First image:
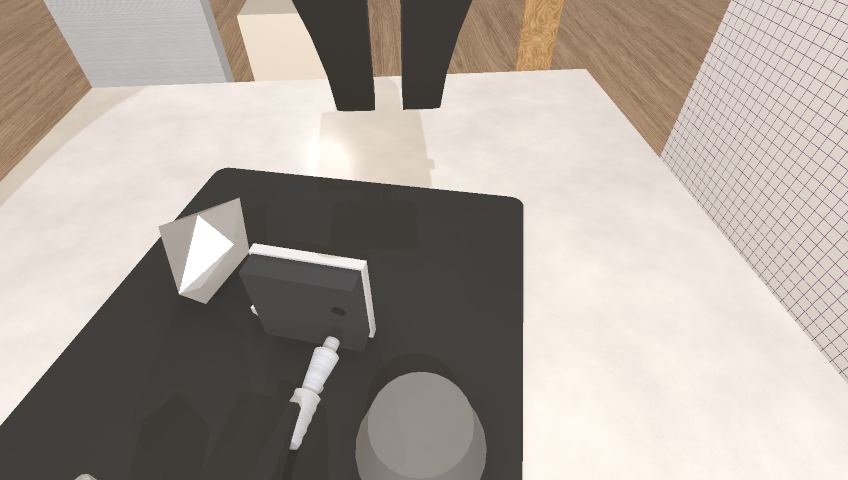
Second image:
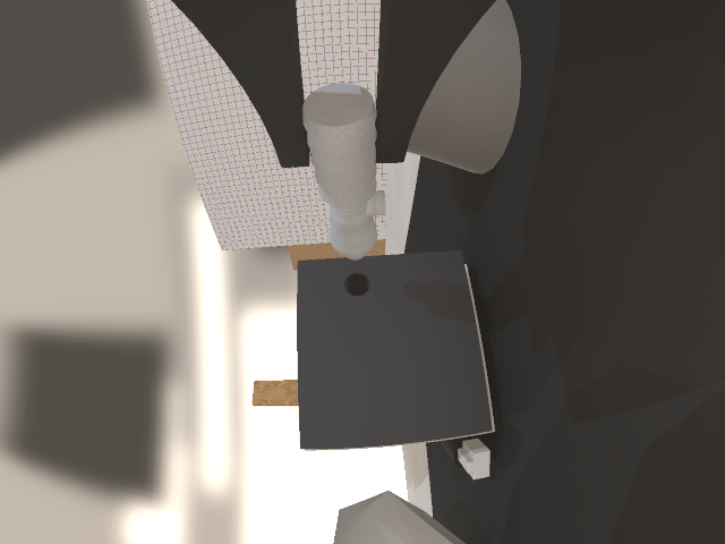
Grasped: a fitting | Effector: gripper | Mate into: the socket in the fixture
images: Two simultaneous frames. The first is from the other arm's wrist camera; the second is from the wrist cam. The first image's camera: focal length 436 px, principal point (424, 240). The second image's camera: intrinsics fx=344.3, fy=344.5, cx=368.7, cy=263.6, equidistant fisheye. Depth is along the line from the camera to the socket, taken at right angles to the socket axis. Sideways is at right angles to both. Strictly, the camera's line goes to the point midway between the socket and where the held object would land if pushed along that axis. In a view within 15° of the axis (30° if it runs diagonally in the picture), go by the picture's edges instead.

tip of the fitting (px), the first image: (333, 340)
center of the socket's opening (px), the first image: (338, 311)
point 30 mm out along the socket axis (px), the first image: (320, 355)
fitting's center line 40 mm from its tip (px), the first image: (302, 406)
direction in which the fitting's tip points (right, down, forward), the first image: [0.24, -0.66, 0.71]
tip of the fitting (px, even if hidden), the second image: (355, 249)
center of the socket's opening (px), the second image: (357, 284)
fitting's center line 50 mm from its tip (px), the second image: (341, 137)
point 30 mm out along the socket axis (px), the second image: (355, 243)
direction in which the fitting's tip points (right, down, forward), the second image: [0.02, 0.41, 0.91]
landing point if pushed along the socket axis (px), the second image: (356, 275)
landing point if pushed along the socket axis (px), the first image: (344, 312)
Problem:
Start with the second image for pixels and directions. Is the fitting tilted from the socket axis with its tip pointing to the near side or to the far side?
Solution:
far side
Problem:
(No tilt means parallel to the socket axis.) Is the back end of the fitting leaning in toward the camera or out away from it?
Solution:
toward
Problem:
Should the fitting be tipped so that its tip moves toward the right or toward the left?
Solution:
Its tip should move toward the left.
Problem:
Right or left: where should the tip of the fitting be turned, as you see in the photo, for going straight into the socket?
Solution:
left
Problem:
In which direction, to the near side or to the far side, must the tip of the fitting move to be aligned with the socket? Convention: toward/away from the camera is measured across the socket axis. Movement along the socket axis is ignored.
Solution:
near side
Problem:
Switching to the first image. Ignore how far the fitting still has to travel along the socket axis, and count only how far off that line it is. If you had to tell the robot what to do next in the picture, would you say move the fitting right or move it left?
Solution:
I'd say move it left.
